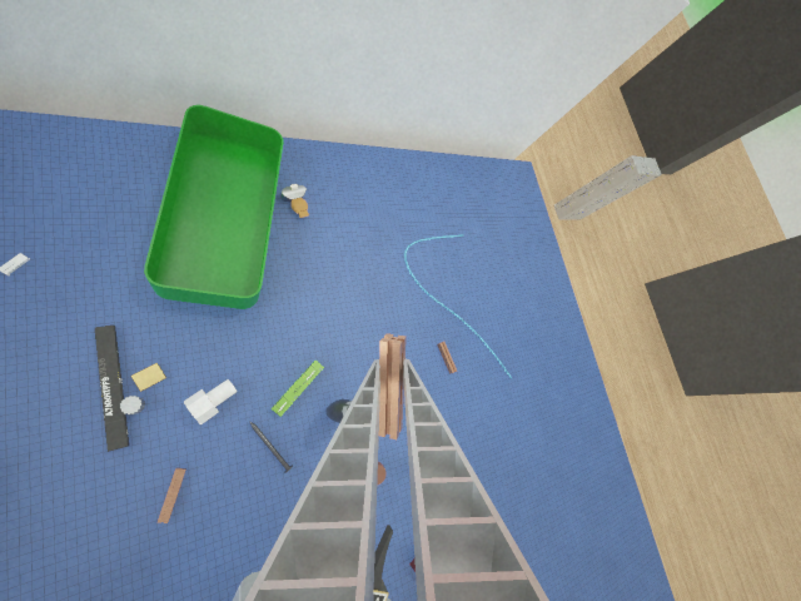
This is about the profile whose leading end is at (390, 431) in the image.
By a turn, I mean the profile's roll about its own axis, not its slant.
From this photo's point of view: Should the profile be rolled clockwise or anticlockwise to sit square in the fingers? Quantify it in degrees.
Anticlockwise, 18.4°
